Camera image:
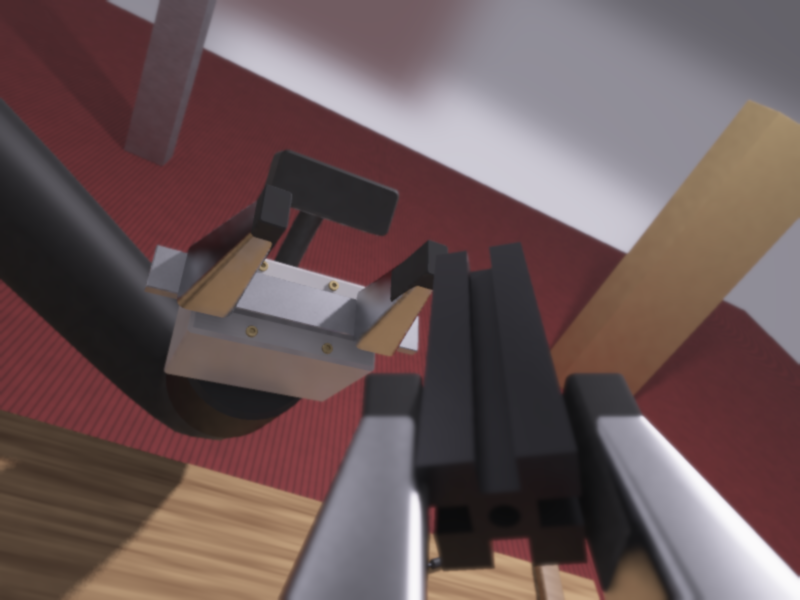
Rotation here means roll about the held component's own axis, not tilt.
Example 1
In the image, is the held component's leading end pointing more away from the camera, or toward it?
away
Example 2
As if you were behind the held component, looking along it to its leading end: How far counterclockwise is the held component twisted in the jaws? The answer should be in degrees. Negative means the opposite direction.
12
